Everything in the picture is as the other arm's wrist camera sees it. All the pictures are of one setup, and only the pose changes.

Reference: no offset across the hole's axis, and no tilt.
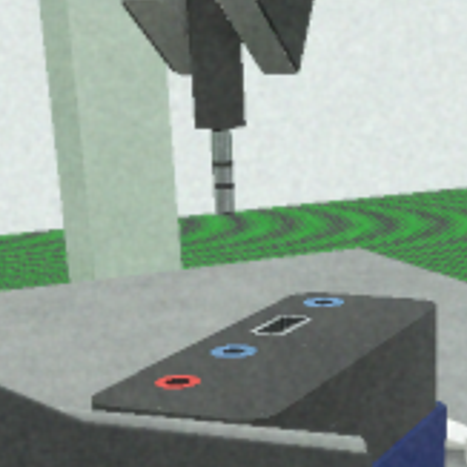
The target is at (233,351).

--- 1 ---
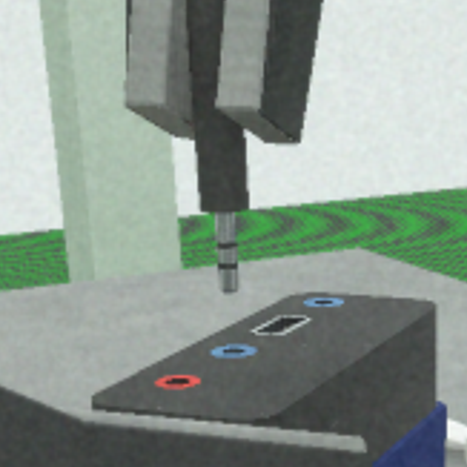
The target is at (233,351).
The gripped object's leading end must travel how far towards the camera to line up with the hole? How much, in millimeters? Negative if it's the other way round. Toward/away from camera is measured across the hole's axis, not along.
-0.1

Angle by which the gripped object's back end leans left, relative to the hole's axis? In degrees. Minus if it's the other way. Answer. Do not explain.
0

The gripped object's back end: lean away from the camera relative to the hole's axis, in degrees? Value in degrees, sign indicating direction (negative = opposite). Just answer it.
0
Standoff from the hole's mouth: 10.6 mm

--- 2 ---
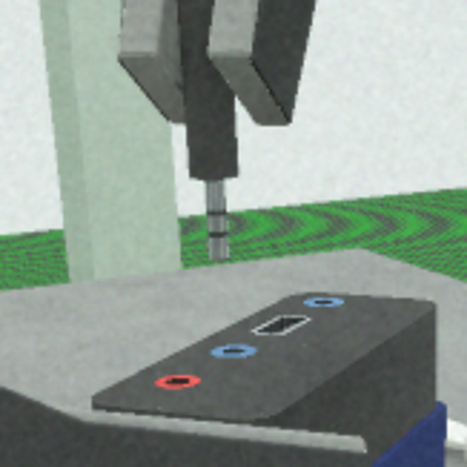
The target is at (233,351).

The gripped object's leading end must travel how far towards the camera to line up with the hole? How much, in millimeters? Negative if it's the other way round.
+1.9

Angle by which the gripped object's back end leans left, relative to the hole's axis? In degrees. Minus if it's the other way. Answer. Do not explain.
0

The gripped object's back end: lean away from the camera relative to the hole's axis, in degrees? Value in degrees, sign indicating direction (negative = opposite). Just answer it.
0
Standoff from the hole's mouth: 15.7 mm

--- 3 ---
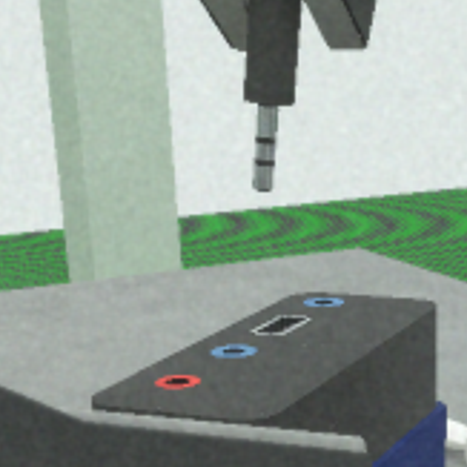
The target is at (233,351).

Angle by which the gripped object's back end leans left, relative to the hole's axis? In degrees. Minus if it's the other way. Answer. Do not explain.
-7
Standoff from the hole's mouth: 27.4 mm

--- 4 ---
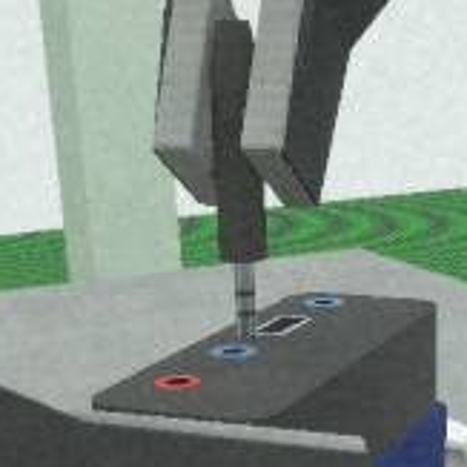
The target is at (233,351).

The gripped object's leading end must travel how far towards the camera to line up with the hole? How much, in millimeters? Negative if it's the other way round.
+2.5

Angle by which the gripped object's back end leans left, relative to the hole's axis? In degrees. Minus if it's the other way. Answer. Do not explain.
0

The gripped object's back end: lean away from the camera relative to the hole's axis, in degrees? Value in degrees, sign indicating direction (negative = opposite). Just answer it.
+1
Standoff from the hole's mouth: 1.7 mm

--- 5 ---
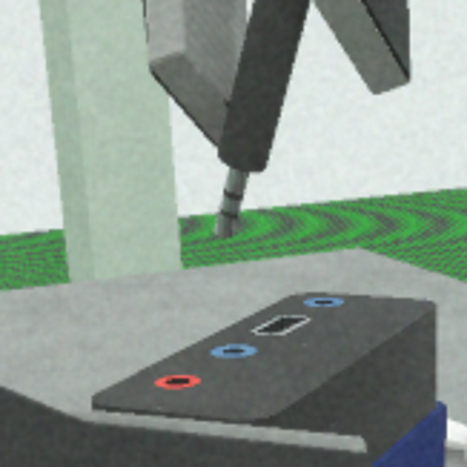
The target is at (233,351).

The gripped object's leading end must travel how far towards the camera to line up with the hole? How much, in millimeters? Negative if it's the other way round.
+2.9

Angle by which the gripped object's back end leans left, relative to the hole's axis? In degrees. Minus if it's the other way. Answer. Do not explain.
-16

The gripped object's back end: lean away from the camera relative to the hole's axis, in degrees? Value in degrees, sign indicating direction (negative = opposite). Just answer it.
-18
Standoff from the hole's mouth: 19.8 mm

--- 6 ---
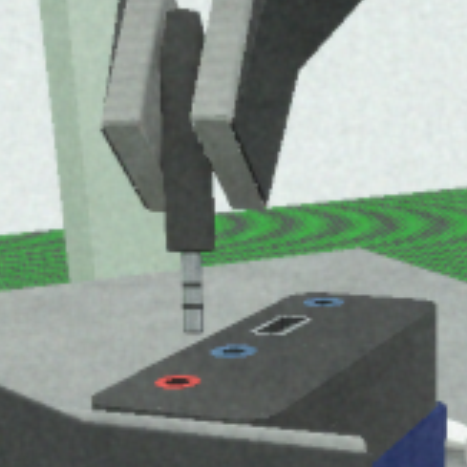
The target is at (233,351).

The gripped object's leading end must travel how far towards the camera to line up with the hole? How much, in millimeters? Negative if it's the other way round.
-3.4

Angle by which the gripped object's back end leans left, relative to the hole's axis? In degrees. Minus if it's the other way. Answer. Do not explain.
-2

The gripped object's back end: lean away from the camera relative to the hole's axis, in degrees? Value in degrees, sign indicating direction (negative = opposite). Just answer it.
+13
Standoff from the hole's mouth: 4.3 mm

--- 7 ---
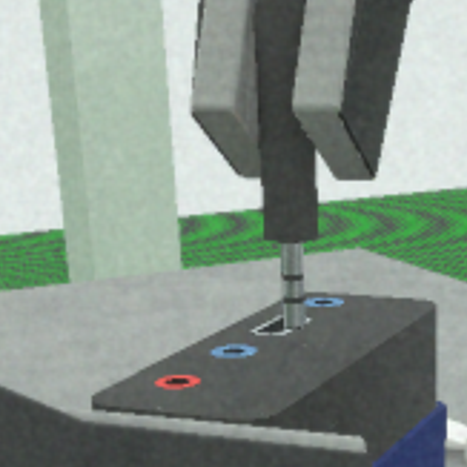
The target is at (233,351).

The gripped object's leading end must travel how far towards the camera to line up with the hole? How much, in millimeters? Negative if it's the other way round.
-23.4

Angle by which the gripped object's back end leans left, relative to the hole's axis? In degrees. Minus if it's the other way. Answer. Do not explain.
0

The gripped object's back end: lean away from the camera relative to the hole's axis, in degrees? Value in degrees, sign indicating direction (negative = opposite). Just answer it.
0
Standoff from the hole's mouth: 9.4 mm
